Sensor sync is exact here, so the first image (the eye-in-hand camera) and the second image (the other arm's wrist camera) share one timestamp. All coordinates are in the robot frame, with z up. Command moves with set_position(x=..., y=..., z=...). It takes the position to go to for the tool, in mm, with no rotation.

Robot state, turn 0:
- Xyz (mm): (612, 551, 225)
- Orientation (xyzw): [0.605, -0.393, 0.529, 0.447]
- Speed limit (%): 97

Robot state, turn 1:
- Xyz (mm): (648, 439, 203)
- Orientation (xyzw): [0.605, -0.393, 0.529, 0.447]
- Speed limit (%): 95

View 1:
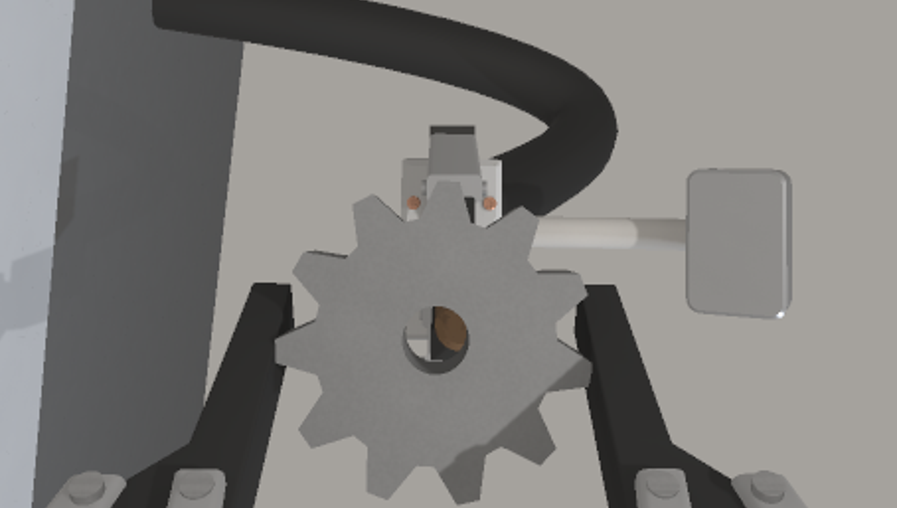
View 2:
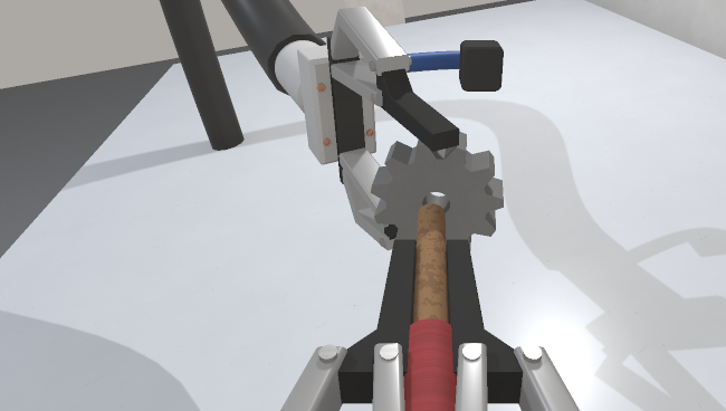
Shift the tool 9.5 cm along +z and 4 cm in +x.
set_position(x=688, y=439, z=298)
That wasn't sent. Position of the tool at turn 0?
(612, 551, 225)
